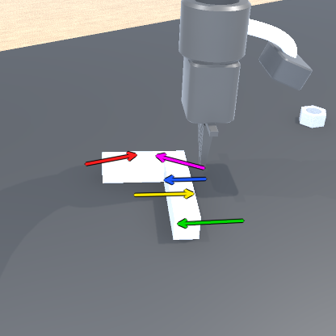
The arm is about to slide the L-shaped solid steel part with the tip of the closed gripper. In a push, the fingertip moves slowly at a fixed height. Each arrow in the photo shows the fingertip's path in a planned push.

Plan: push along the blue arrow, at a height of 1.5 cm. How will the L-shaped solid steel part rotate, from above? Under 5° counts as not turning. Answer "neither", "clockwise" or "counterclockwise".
neither

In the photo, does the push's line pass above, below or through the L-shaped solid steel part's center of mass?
Through it

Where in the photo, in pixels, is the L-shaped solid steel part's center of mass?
(162, 182)

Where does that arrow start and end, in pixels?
From (205, 178) to (165, 180)
